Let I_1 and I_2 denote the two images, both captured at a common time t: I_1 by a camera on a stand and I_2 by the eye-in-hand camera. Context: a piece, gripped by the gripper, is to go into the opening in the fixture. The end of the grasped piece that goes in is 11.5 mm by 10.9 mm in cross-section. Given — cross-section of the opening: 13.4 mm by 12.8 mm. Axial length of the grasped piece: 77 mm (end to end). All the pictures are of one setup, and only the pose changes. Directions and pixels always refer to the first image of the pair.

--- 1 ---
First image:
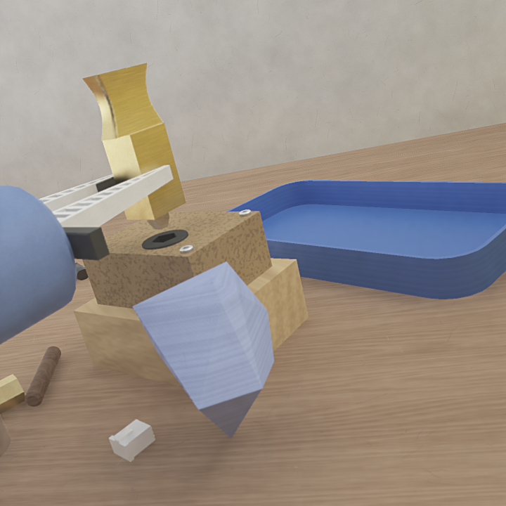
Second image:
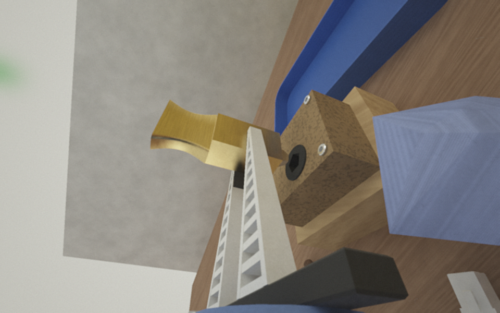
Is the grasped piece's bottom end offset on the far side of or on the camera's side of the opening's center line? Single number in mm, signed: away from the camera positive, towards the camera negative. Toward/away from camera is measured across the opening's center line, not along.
0.0
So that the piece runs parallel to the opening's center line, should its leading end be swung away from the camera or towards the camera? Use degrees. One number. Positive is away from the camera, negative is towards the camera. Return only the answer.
0
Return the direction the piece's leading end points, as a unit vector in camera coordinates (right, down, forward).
[0.22, 0.91, 0.34]

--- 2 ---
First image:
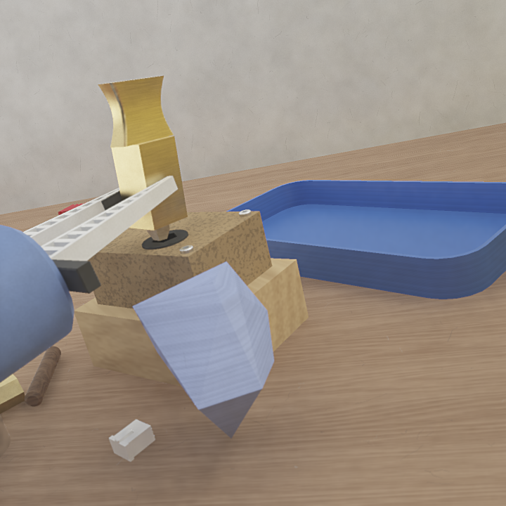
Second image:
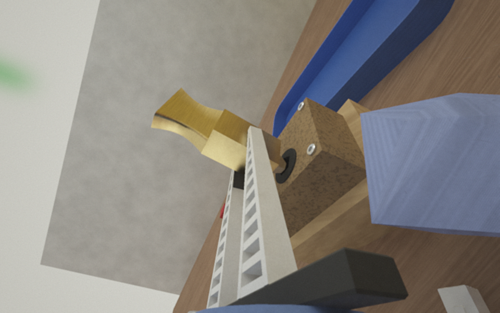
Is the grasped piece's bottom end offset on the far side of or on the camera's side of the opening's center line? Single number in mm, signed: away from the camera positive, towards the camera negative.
-0.8
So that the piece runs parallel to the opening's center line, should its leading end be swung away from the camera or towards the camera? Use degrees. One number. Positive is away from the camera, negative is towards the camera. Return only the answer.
1
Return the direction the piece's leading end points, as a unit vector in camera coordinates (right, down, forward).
[0.12, 0.94, 0.31]

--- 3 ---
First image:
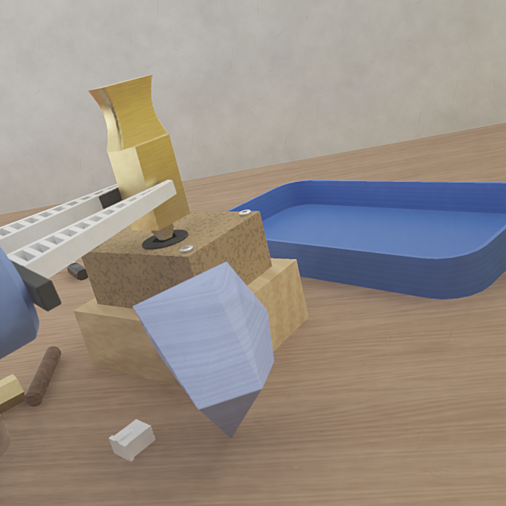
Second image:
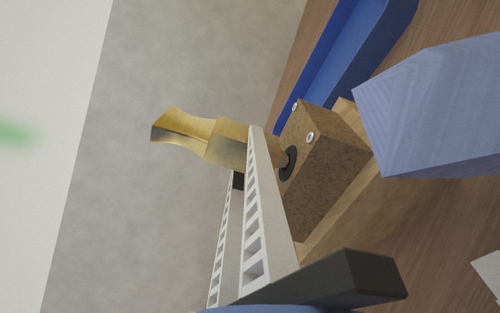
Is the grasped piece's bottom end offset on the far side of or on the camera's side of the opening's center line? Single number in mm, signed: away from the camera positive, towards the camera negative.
-0.6
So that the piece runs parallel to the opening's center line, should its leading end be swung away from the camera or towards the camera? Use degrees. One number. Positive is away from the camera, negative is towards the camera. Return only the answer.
0
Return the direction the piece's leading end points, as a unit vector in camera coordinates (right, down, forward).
[0.21, 0.92, 0.34]

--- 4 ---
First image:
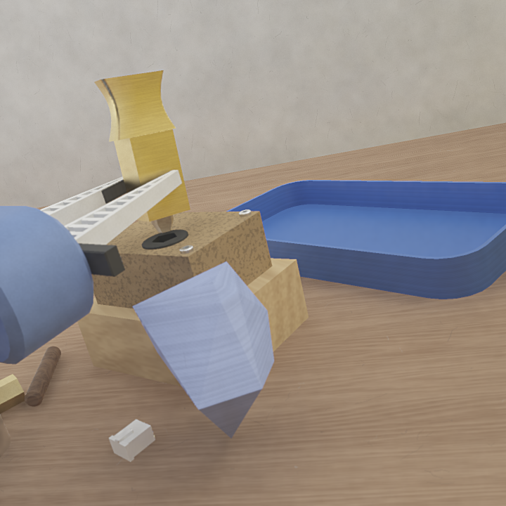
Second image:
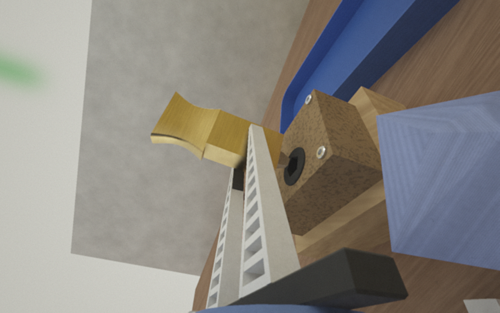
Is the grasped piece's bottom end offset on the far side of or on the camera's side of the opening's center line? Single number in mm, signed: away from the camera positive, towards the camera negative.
4.3
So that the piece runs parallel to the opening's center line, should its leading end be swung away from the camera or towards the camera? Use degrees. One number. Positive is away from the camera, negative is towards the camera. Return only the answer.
5
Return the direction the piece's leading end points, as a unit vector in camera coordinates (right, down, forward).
[0.19, 0.95, 0.25]
